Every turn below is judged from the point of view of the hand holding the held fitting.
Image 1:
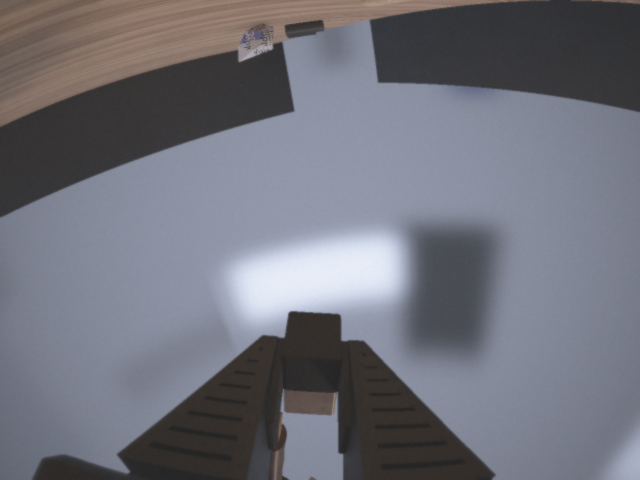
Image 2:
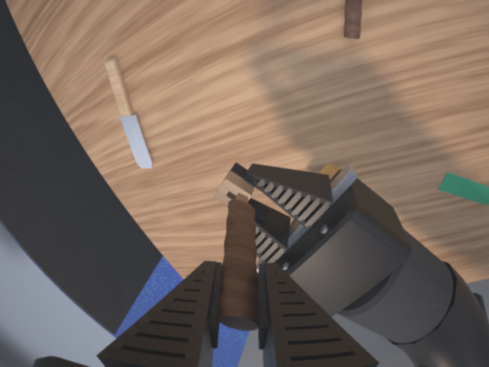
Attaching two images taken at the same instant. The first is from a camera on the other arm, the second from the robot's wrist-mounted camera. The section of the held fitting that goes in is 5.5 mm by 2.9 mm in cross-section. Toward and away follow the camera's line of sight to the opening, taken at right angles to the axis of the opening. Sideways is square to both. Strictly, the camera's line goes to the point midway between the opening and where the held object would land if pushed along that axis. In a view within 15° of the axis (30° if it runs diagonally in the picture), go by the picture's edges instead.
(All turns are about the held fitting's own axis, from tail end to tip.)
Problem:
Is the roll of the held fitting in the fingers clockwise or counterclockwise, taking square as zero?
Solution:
Clockwise
